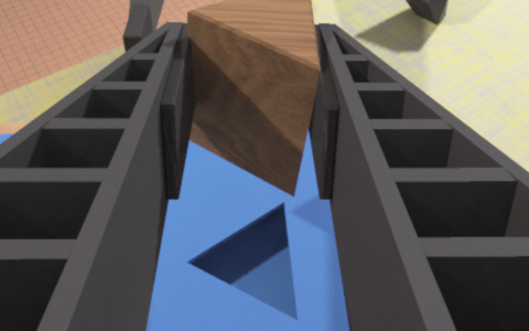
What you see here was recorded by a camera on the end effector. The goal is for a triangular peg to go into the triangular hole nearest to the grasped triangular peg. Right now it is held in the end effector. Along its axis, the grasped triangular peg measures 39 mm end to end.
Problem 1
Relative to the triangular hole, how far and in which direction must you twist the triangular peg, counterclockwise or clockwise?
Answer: Twist it 4° counterclockwise.
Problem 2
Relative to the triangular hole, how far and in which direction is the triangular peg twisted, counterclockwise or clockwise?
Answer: It's twisted 4° clockwise.
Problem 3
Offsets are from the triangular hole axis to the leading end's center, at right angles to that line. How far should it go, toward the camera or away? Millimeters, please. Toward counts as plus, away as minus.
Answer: +15 mm
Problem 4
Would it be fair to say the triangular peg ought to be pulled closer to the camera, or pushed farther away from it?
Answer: pulled
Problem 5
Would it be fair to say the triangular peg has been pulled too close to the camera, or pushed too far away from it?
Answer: pushed
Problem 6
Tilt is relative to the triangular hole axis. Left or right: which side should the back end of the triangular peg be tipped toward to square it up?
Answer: Left
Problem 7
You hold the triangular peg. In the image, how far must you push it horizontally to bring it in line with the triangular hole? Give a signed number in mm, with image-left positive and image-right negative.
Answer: -2 mm
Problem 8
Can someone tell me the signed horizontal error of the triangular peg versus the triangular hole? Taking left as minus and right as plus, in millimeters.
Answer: -2 mm
